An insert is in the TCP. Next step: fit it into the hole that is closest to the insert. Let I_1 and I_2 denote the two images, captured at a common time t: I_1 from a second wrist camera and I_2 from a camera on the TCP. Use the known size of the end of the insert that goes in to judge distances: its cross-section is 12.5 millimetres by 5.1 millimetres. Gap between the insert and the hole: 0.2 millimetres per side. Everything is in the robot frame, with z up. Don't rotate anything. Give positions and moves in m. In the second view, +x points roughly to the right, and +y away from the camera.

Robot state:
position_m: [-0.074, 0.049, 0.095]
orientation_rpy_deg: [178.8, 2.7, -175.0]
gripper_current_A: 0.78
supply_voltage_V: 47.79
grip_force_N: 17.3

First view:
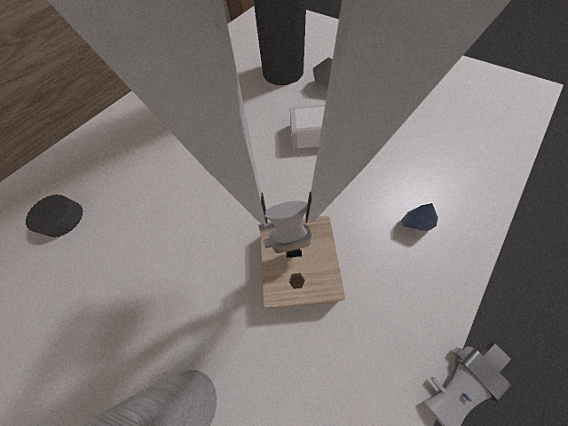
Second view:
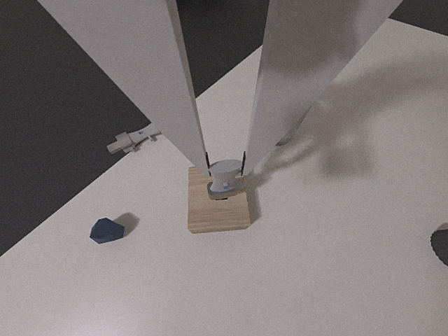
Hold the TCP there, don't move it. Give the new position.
[-0.074, 0.049, 0.095]

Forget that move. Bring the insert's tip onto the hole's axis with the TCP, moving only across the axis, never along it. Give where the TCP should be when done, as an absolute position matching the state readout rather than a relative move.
[-0.076, 0.051, 0.095]
